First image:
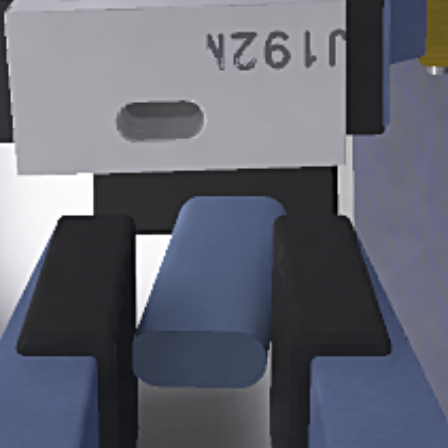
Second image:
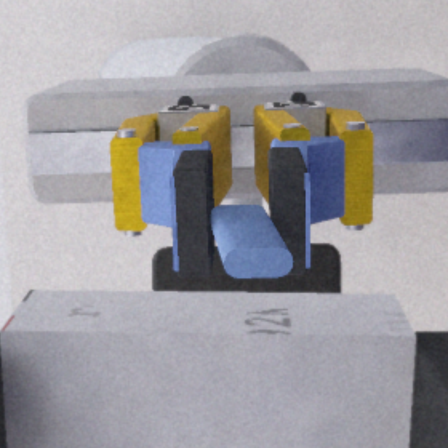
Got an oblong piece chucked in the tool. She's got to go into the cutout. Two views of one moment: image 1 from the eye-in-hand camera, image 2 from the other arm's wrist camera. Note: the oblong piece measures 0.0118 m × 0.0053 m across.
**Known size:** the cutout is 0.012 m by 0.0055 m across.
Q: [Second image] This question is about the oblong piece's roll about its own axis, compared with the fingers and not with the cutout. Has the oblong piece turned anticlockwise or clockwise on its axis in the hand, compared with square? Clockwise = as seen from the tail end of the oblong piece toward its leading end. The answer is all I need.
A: anticlockwise
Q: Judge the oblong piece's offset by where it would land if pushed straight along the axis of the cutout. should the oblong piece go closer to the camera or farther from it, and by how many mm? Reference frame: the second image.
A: farther from the camera, 0.8 mm
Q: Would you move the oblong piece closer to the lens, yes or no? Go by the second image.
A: No
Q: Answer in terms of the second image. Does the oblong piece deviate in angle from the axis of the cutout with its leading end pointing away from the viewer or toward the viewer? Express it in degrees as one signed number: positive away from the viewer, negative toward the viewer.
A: 1
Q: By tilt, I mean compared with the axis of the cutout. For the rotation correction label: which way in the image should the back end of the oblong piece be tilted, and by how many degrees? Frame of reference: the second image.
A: Right, 6°
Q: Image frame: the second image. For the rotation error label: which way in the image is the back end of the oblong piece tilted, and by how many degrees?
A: Left, 6°
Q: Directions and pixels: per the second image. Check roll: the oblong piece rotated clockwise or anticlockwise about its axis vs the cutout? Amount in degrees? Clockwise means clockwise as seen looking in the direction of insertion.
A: 0°
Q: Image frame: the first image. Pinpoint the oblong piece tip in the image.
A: [233, 219]
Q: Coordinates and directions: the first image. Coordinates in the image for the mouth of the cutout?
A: [161, 121]
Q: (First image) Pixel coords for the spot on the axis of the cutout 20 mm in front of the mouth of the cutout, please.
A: [155, 163]
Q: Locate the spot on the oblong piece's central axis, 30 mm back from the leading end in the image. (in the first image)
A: [202, 341]
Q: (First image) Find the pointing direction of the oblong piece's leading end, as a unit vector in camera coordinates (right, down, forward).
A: [0.11, -0.30, 0.95]
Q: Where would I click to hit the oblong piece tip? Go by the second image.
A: [258, 262]
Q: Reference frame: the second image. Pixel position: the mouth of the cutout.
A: [191, 345]
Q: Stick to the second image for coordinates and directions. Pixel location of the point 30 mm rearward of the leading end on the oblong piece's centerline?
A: [240, 221]
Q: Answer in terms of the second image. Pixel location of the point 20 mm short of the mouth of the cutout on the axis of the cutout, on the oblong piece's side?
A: [198, 299]
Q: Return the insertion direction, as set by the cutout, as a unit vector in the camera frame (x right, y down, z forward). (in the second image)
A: [-0.04, 0.28, -0.96]
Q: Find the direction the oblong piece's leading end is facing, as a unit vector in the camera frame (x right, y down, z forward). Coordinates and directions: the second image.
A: [0.07, 0.30, -0.95]
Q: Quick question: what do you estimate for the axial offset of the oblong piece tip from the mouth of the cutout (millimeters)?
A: 40.1 mm
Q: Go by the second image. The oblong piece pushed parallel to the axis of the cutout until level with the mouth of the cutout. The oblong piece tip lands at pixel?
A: [262, 343]
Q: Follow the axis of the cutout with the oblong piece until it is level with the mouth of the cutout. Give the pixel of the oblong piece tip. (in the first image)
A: [227, 121]
